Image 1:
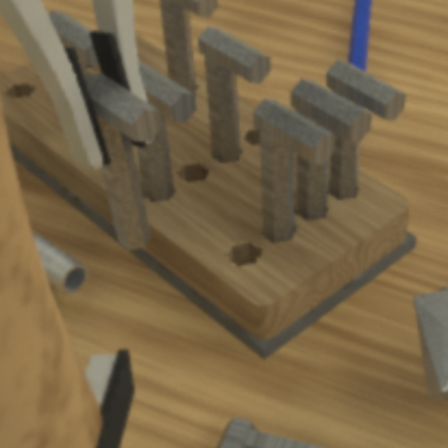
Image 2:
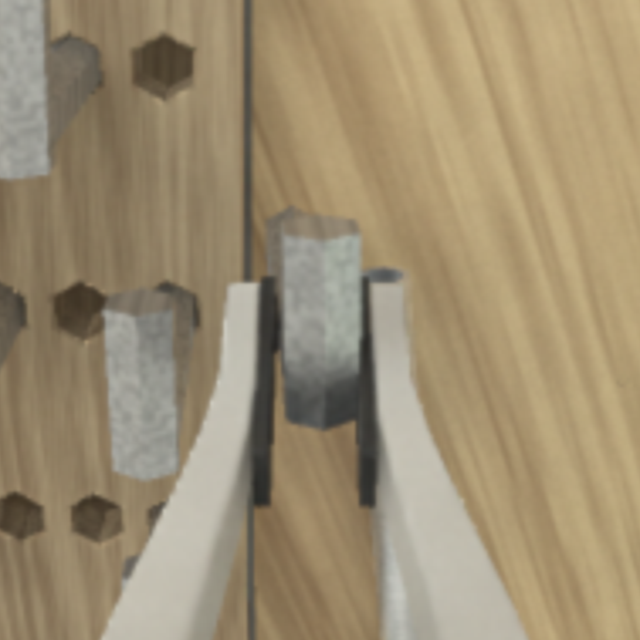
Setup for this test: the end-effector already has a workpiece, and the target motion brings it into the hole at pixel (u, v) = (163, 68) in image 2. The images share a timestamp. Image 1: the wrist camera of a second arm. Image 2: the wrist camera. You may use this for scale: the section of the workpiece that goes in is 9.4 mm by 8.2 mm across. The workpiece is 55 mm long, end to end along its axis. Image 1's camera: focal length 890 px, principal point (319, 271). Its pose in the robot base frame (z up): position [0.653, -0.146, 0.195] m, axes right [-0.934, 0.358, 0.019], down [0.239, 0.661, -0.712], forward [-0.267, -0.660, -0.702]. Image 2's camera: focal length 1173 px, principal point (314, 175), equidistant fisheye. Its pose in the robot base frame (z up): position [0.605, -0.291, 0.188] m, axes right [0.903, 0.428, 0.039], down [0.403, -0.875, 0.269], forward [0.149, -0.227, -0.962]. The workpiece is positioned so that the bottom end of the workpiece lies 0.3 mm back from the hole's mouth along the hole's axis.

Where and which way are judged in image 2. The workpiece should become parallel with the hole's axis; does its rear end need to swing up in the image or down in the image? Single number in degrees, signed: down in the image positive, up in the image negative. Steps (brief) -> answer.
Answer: Tip at (291, 233)
50 mm back along its center line: (320, 374)
If it were straight, that would be at (301, 373)
The difference has a component of 0.9 px down in the image
At about 7.97 px/mm, that's 0.9 / 7.97 = 0.1 mm
Its rear end leans asin(0.1 / 50) = 0° that way
=> 0

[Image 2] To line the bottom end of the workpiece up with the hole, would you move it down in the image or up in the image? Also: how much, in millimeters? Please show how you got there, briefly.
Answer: Tip at (291, 233), hole at (163, 68)
Gap along the axis ≈ 0.3 mm
Pushed straight in, it lands at (291, 232)
Its miss has a component of 165.9 px down in the image
Scale that way ≈ 6.45 px/mm
Offset = 165.9 / 6.45 = 25.7 mm
=> 25.7 mm up
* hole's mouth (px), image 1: (243, 252)
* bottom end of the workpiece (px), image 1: (135, 240)
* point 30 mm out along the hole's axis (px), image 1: (239, 170)
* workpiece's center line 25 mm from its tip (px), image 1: (120, 174)
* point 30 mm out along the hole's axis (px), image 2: (142, 112)
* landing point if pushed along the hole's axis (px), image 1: (135, 241)

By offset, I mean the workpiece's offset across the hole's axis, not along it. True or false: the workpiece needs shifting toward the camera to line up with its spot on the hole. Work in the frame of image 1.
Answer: True

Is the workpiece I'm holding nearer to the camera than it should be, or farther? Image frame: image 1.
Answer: It's farther than it should be.
